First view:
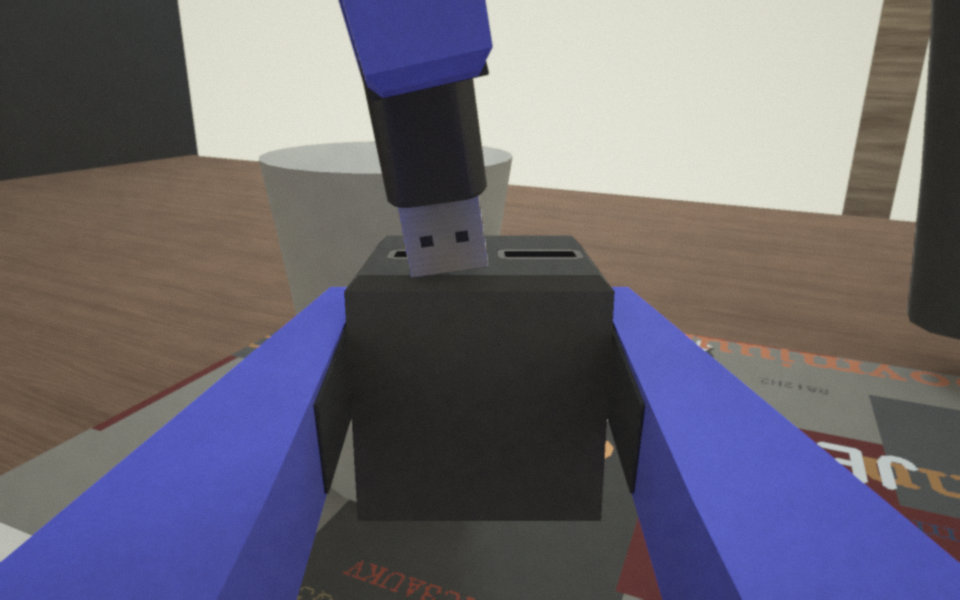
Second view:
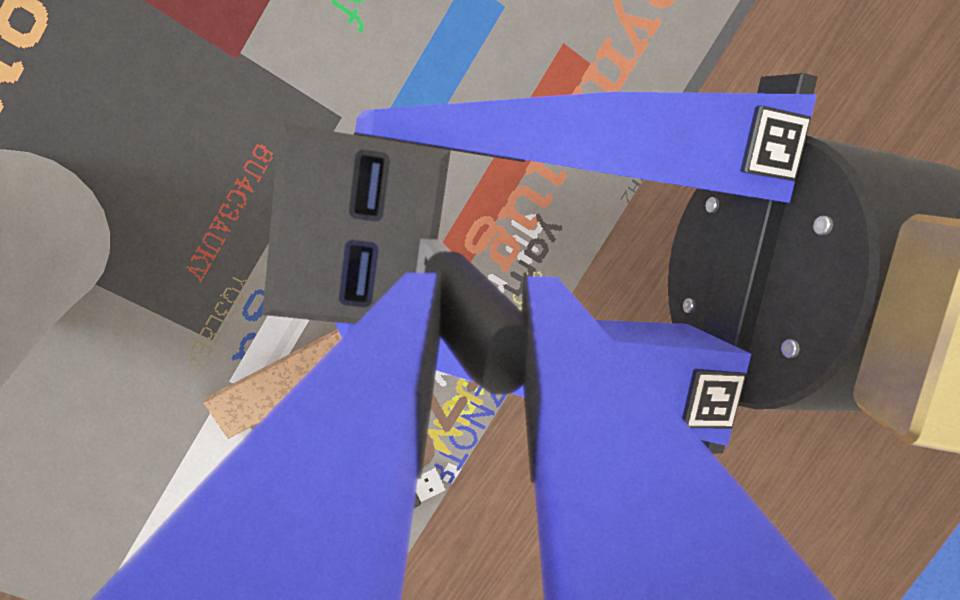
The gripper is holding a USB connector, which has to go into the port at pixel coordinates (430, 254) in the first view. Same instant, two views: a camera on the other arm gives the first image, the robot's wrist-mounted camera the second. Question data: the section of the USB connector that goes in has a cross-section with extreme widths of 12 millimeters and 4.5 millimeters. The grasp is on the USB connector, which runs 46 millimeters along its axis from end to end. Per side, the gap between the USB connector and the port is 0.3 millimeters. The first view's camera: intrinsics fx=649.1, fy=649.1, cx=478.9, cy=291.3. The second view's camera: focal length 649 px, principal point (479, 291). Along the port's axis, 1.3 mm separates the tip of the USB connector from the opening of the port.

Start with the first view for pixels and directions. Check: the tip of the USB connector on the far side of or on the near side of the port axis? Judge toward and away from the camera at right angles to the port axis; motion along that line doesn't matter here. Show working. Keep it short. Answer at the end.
Tip at (449, 266), port at (430, 254)
Gap along the axis ≈ 1.3 mm
Pushed straight in, it lands at (450, 274)
Its miss has a component of 20.6 px to the near side
Scale that way ≈ 1.41 px/mm
Offset = 20.6 / 1.41 = 14.6 mm
Final answer: Near side
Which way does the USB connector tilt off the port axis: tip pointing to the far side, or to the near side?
Far side
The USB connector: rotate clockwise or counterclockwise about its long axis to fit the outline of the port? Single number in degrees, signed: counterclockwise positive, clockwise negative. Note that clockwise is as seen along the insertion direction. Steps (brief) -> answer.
Across its tip, its midline runs from (411, 272) to (488, 261)
Matched to the port, that would run from (411, 271) to (488, 262)
So it's rolled about 2° counterclockwise
Final answer: -2
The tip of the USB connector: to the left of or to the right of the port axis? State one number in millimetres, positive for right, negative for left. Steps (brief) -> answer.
Tip at (449, 266), port at (430, 254)
Gap along the axis ≈ 1.3 mm
Pushed straight in, it lands at (450, 274)
Its miss has a component of 19.2 px right
Scale that way ≈ 6.01 px/mm
Offset = 19.2 / 6.01 = 3.2 mm
Final answer: 3.2
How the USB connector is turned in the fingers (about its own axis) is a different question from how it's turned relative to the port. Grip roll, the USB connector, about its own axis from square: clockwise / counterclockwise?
Clockwise
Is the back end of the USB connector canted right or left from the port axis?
Left
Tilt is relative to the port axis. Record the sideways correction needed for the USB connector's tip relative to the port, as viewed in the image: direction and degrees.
Left, 8°
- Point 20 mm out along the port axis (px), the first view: (428, 138)
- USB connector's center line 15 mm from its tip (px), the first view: (434, 174)
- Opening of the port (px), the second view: (358, 274)
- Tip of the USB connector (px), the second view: (426, 264)
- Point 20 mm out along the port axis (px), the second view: (358, 295)
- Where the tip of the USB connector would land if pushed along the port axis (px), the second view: (426, 263)
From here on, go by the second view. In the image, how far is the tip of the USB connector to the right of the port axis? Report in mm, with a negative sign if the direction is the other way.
14.9
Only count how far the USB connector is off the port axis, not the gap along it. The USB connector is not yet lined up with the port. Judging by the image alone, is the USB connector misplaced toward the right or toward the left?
Toward the right
